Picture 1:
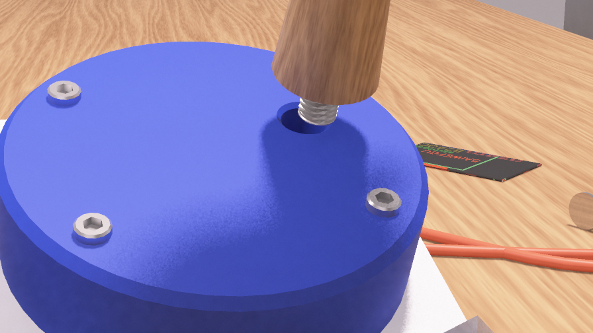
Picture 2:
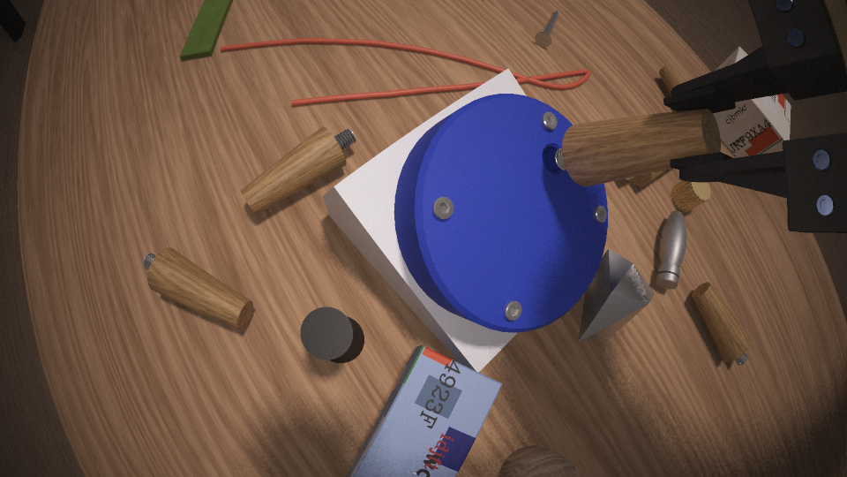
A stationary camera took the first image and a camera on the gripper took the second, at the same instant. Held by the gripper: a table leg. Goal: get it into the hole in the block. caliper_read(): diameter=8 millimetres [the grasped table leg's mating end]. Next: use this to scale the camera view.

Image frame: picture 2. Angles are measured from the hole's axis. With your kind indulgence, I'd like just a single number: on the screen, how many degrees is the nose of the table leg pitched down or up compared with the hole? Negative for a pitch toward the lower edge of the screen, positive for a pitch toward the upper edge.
+2°
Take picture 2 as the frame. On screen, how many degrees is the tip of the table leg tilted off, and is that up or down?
2°, up
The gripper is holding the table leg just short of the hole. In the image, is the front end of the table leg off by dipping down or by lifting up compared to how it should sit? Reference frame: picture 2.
up
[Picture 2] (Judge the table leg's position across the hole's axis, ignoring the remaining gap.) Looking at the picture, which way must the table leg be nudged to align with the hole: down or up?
Up
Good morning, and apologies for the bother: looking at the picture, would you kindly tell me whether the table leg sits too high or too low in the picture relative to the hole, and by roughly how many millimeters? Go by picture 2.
Too low, by 0.8 mm
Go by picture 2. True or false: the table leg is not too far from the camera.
False
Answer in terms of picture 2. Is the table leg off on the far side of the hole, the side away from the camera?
Yes
